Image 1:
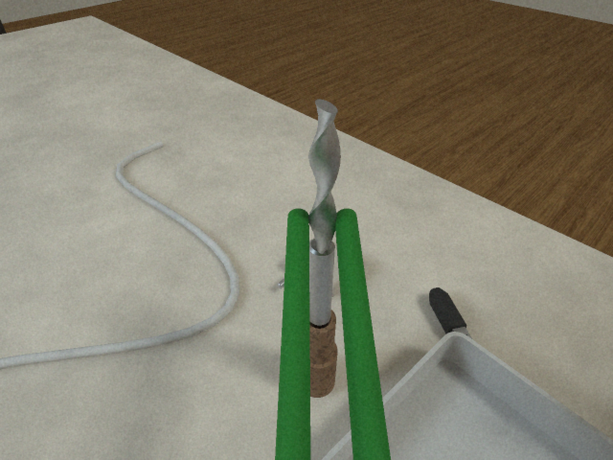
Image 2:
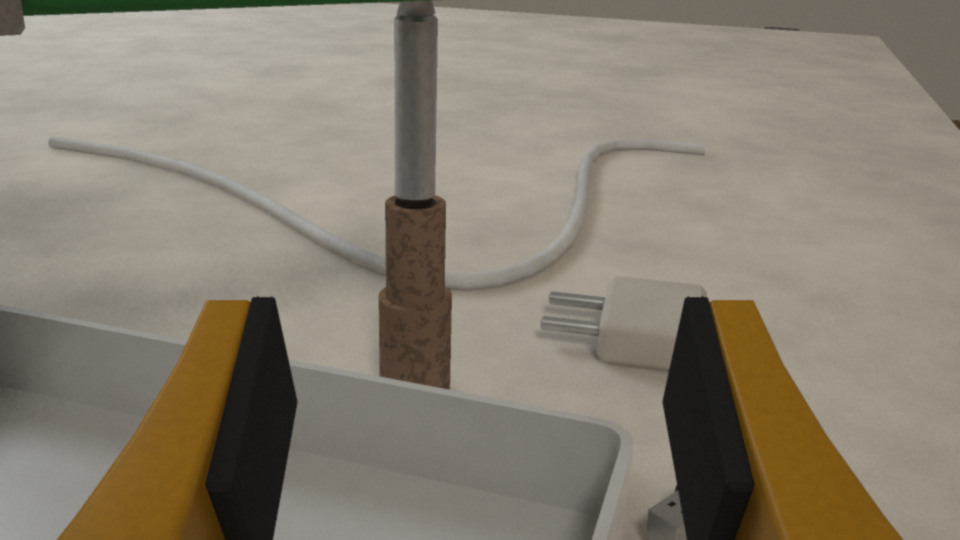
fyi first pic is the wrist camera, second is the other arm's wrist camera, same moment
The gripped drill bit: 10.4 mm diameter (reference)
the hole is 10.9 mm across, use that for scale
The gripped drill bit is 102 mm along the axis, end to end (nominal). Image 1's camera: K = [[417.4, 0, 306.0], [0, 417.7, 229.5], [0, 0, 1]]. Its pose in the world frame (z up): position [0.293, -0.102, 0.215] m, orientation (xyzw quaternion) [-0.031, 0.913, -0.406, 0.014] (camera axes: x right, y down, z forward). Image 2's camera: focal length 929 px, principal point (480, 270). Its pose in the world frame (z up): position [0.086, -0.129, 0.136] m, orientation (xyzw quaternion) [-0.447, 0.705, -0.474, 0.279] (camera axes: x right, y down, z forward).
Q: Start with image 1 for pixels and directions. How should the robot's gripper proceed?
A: It's lined up and straight, so guide it straight in.
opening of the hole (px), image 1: (319, 318)
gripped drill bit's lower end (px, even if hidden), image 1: (319, 317)
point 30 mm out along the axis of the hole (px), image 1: (320, 274)
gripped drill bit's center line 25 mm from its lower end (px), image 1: (320, 280)
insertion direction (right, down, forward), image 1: [0.00, 0.74, 0.67]
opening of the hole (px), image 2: (415, 202)
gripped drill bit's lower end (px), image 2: (414, 197)
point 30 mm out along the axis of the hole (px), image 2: (416, 86)
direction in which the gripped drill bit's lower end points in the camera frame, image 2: [-0.03, 0.92, 0.39]
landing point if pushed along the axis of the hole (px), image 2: (414, 202)
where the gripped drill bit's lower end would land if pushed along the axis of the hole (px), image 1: (319, 318)
